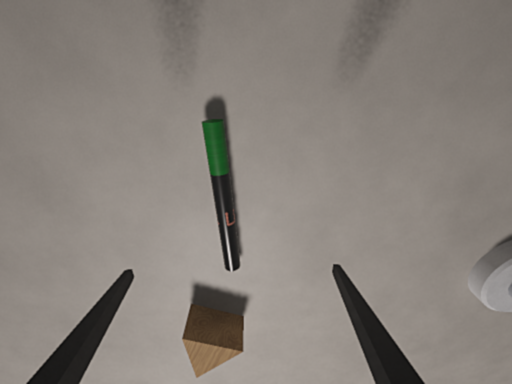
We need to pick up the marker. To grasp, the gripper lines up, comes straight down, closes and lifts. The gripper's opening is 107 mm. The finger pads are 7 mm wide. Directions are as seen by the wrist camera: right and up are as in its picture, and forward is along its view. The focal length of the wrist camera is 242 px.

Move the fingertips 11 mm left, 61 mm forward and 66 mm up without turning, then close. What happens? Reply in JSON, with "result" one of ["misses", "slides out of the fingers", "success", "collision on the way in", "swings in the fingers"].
{"result": "success"}

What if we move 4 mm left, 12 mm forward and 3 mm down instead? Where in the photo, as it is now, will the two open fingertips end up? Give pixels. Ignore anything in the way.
[137, 271] and [320, 266]

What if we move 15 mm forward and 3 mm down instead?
[146, 269] and [324, 264]
